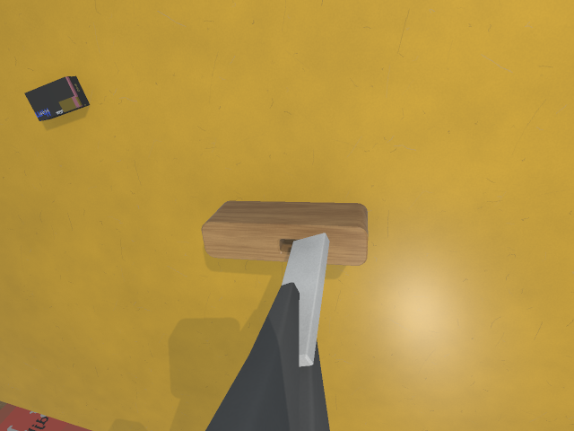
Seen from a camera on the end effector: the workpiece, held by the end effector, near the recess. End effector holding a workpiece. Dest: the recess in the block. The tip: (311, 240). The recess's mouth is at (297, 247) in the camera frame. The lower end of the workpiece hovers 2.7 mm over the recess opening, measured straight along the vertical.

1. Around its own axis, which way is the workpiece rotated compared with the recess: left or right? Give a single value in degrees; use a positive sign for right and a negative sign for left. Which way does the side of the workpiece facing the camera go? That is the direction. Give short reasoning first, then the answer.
Across its tip, its midline runs from (296, 244) to (326, 236)
Matched to the recess, that would run from (295, 239) to (327, 241)
So it's rolled about 21° left
So: -21

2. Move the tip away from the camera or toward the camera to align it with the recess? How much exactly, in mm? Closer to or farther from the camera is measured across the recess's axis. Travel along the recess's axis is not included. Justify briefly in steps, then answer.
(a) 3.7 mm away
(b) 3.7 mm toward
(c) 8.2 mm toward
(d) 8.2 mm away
Tip at (311, 240), recess at (297, 247)
Gap along the axis ≈ 2.7 mm
Pushed straight in, it lands at (312, 238)
Its miss has a component of 13.2 px toward the camera
Scale that way ≈ 1.61 px/mm
Offset = 13.2 / 1.61 = 8.2 mm
So: d

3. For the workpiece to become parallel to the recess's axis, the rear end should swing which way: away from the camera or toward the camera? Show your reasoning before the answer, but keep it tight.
If it were straight, the workpiece would be seen about 30° from end-on
It's seen about 40° from end-on
Its rear end leans 40 - 30 = 10° away from the camera, so its tip points toward the camera
So: toward

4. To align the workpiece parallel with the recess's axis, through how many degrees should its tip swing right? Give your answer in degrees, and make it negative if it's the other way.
4

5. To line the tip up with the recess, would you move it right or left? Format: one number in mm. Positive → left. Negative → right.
5.9

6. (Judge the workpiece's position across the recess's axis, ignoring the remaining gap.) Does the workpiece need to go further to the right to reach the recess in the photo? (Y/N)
N
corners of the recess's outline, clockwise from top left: (278, 239), (316, 241), (316, 254), (279, 252)
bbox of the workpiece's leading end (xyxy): [294, 233, 328, 247]
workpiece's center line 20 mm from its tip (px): (305, 267)
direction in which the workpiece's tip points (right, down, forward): [0.18, -0.56, 0.81]
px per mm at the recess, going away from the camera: 1.6
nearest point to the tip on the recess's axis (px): (296, 249)
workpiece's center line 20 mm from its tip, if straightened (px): (305, 261)
